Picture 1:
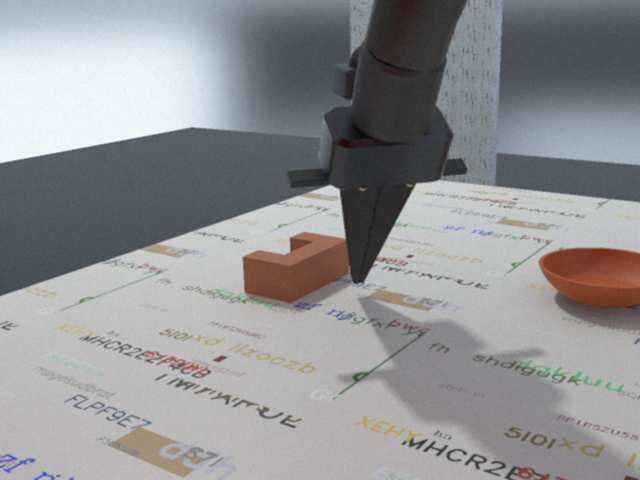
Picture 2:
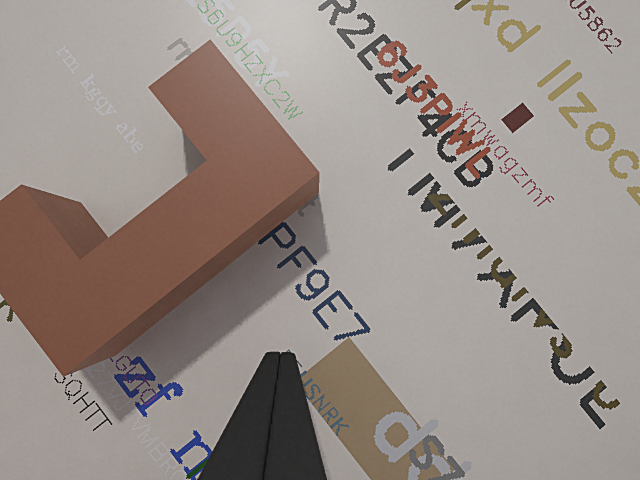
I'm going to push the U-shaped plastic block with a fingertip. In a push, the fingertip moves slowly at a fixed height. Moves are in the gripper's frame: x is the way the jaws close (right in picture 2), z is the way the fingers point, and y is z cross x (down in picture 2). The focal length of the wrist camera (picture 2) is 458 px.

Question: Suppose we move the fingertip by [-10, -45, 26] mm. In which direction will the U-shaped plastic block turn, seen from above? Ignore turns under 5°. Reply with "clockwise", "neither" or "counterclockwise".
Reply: counterclockwise
